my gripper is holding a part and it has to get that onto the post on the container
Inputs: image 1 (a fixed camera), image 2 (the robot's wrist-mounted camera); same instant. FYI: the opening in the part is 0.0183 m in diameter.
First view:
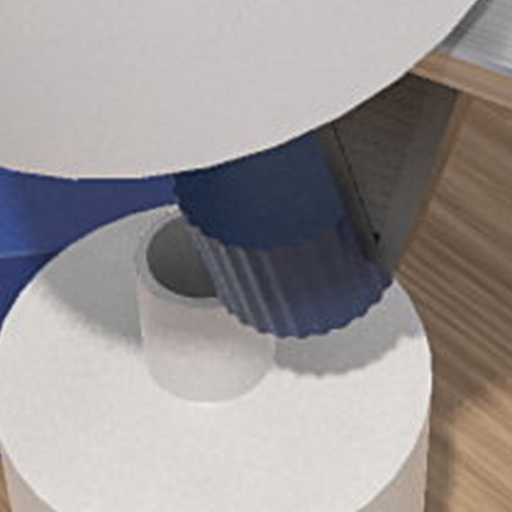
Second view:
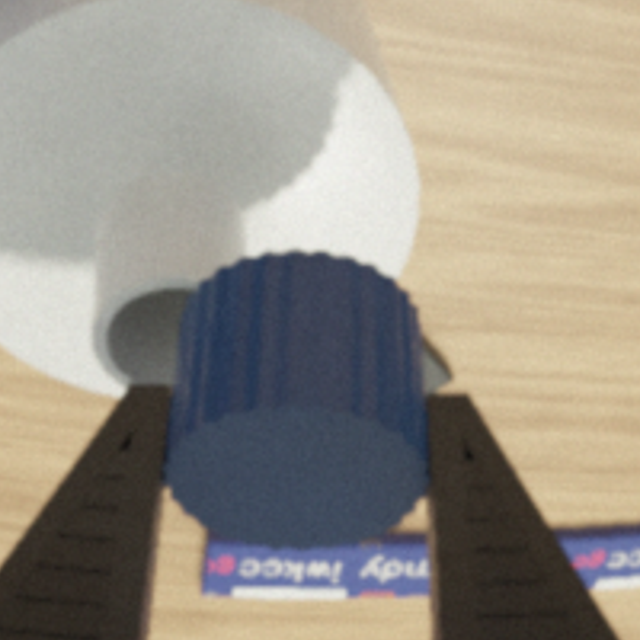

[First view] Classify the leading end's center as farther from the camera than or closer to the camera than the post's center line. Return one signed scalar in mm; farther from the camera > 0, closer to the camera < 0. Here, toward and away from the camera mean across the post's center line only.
-4
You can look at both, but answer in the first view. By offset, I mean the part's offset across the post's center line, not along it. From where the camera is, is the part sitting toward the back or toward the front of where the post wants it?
front
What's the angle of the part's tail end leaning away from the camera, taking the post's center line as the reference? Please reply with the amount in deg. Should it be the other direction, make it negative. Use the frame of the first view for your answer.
-5
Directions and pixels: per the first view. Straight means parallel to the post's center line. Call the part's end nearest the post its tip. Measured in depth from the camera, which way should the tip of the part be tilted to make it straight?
Toward the camera
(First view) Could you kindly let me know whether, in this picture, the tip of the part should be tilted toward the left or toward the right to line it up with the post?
The tip should be tilted toward the left.
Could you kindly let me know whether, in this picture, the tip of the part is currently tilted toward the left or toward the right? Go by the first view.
The tip is tilted toward the right.
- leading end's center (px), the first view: (305, 255)
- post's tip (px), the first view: (202, 254)
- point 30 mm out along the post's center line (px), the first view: (191, 86)
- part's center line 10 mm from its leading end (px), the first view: (288, 208)
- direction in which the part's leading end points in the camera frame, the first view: [0.24, 0.60, 0.76]
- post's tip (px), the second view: (174, 341)
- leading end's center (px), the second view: (301, 329)
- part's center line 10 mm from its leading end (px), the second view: (298, 408)
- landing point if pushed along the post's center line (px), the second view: (297, 305)
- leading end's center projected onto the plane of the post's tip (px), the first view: (306, 275)
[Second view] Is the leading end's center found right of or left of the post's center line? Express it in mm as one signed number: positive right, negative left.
13
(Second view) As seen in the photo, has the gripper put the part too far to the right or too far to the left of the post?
It has put it too far to the right.
